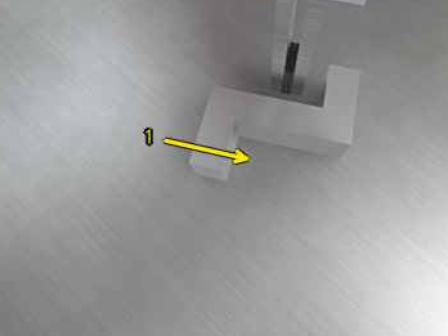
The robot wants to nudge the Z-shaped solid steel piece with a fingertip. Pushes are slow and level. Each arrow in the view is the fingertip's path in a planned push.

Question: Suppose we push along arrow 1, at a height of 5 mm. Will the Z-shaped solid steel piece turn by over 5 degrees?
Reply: Yes

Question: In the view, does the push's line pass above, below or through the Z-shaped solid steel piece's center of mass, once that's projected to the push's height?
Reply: Below it

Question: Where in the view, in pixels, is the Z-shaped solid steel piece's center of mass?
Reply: (278, 122)

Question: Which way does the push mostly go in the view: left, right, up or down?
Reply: right

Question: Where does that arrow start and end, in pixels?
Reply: From (165, 140) to (246, 158)
